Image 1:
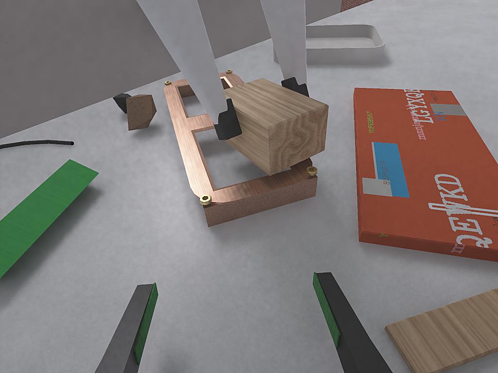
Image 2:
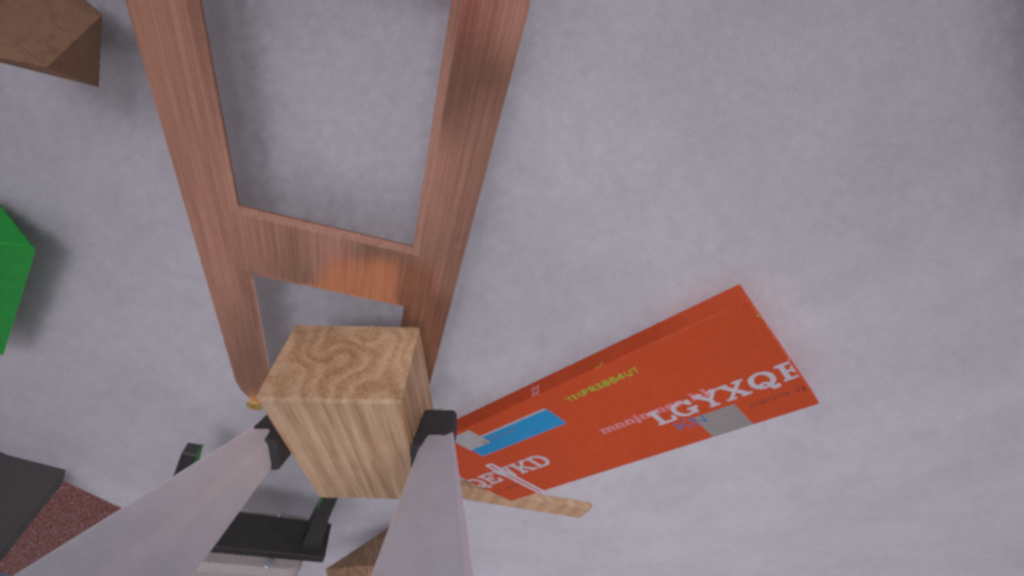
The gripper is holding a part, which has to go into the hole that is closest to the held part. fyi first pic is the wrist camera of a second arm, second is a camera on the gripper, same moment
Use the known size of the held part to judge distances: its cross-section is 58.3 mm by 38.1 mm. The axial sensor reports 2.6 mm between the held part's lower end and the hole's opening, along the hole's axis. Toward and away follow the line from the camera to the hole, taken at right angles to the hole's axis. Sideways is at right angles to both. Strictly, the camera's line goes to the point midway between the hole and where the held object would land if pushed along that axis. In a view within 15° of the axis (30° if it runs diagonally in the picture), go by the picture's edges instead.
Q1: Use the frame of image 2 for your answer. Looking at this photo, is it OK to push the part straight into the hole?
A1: Not yet. Tilt the part's tail end 3 degrees to the far side, pivoting on its leading end. Turn it 15 degrees clockwise, as seen from its tail end. Move the part 17.5 mm left and 3.4 mm to the near side. Then slide it straight in.
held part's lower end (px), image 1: [266, 142]
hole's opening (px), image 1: [238, 147]
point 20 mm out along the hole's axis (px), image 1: [234, 118]
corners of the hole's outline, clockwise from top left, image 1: [194, 131], [254, 117], [292, 167], [215, 188]
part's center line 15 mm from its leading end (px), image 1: [265, 120]
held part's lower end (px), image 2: [376, 382]
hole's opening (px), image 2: [329, 357]
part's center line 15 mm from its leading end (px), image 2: [364, 419]
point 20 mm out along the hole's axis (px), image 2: [308, 408]
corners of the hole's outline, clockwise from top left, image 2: [249, 275], [403, 308], [386, 414], [272, 395]
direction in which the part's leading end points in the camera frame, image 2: [0.02, -0.66, 0.75]
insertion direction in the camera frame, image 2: [0.03, -0.69, 0.72]
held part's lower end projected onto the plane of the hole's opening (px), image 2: [378, 376]
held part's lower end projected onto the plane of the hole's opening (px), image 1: [266, 146]
